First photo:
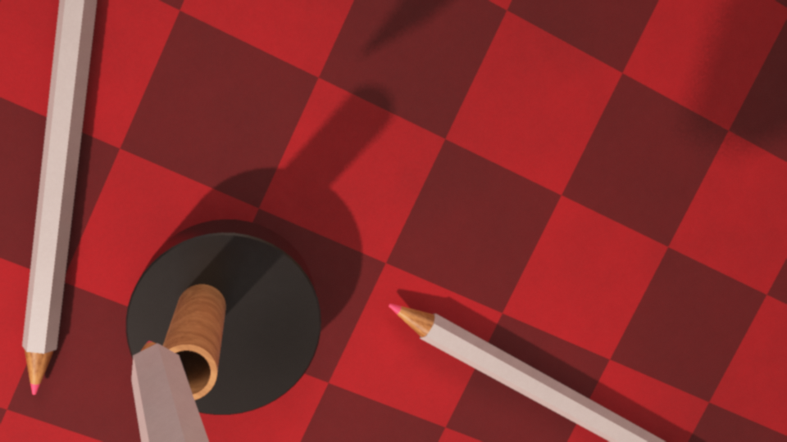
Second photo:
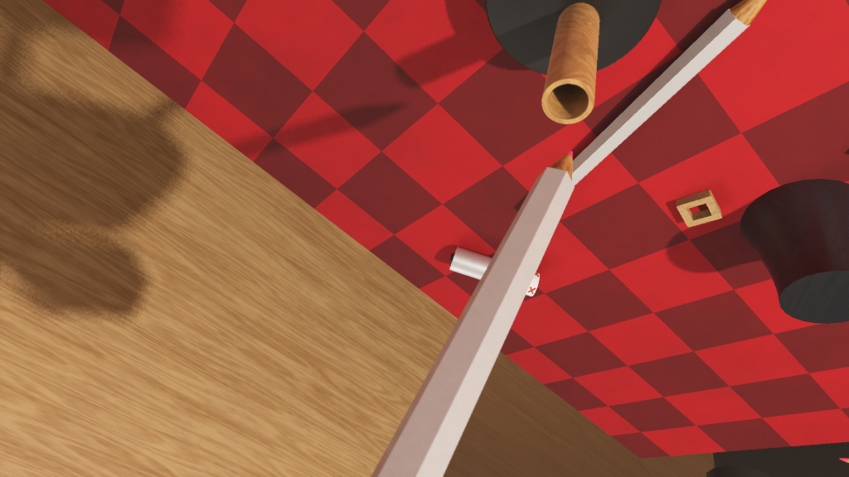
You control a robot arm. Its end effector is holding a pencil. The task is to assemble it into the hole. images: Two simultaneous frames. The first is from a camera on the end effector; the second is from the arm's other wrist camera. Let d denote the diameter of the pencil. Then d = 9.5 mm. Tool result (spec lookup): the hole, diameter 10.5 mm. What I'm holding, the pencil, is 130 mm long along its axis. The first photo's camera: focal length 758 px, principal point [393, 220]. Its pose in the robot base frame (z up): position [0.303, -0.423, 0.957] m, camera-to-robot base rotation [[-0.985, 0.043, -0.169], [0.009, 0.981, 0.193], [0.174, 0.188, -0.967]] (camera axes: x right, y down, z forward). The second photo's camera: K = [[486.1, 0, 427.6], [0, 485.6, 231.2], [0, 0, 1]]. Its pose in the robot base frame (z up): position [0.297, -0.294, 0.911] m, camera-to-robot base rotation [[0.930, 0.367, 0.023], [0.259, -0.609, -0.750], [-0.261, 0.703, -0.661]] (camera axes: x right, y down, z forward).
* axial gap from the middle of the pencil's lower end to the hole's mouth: 6.2 mm
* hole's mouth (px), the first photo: [186, 373]
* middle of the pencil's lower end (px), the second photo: [570, 152]
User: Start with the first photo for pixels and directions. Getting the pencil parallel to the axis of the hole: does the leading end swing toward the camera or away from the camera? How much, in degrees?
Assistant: toward, 5°
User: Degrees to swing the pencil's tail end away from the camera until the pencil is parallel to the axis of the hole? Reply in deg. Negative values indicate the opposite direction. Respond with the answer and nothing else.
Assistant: +5
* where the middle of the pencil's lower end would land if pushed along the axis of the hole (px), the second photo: [572, 138]
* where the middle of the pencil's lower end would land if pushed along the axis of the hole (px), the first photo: [153, 333]
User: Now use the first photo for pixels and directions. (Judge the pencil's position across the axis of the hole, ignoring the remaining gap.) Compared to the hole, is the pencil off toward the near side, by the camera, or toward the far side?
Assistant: Toward the near side, 6.9 mm.
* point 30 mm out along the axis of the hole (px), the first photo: [171, 436]
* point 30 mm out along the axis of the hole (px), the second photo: [557, 174]
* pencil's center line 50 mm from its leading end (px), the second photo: [505, 280]
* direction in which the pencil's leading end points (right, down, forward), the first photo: [-0.37, -0.16, 0.91]
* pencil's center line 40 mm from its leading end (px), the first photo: [168, 421]
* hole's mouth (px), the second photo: [567, 102]
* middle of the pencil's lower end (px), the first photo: [149, 343]
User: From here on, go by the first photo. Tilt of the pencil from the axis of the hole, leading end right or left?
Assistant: left
